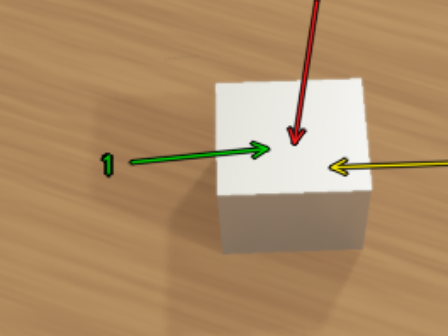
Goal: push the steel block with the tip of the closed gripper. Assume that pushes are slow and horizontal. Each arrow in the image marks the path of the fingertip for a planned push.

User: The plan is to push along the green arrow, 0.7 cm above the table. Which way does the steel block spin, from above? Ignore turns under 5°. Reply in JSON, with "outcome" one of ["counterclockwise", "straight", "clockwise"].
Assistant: {"outcome": "clockwise"}
